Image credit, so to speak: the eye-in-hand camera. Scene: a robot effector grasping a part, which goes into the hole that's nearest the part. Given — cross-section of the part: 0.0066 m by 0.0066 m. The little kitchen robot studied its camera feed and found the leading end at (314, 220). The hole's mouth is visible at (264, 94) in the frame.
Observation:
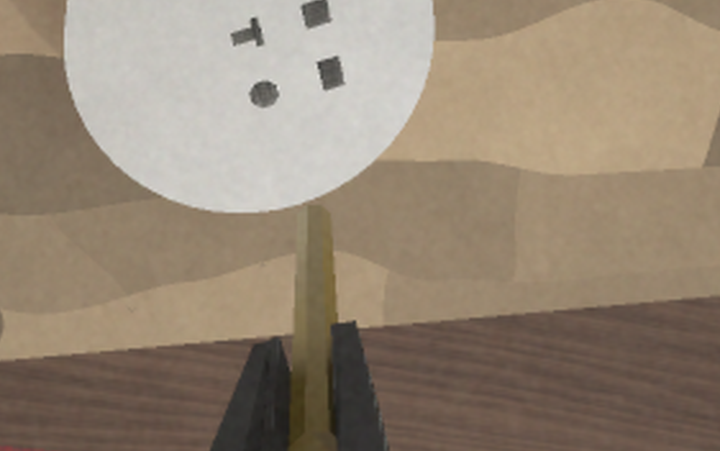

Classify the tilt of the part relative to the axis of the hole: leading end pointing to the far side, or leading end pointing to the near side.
far side
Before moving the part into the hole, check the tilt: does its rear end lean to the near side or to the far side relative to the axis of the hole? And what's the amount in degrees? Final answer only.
near side, 17°
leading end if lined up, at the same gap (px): (307, 223)
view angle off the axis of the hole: 26°
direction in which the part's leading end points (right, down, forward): [0.03, -0.34, 0.94]
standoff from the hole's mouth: 60.9 mm
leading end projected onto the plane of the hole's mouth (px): (269, 92)
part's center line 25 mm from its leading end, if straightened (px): (340, 296)
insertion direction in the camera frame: [-0.16, -0.55, 0.82]
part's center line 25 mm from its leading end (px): (315, 267)
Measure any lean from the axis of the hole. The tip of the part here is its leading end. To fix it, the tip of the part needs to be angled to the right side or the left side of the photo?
It needs to be angled to the left side.
